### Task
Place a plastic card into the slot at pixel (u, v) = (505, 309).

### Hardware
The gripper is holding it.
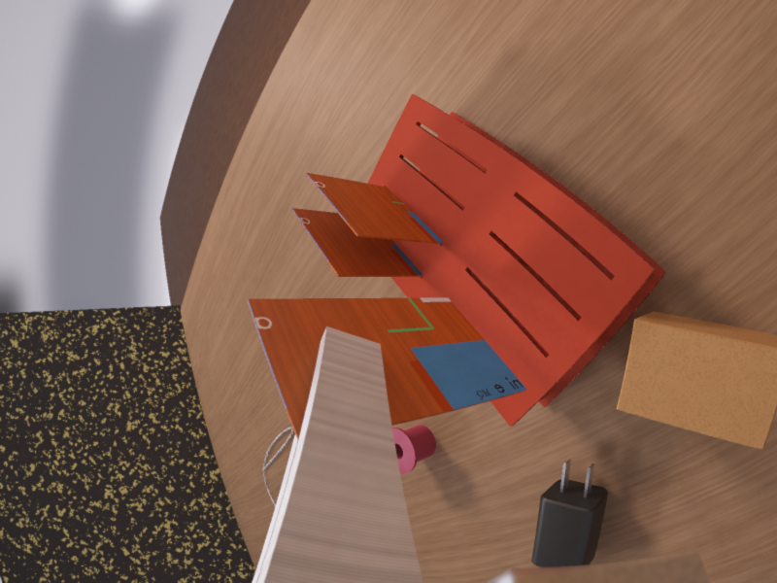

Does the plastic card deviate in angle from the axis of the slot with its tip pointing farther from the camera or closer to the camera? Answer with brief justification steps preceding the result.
If it were straight, the plastic card would be seen about 35° from end-on
It's seen about 42° from end-on
Its back end leans 42 - 35 = 7° farther from the camera, so its tip points closer to the camera
So: closer
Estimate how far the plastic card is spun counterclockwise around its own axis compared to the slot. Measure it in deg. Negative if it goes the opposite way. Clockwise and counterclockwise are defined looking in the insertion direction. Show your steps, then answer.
Across its tip, its midline runs from (449, 300) to (524, 387)
Matched to the slot, that would run from (451, 296) to (521, 390)
So it's rolled about 5° counterclockwise
So: 5
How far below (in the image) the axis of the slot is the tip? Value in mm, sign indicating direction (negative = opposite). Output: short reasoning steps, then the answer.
Tip at (484, 340), slot at (505, 309)
Gap along the axis ≈ 17.9 mm
Pushed straight in, it lands at (507, 335)
Its miss has a component of 26.0 px down in the image
Scale that way ≈ 2.34 px/mm
Offset = 26.0 / 2.34 = 11.1 mm
So: 11.1
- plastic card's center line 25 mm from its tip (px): (437, 345)
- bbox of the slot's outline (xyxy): [465, 266, 548, 357]
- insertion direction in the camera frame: [0.76, -0.03, 0.65]
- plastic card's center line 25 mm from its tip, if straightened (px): (444, 348)
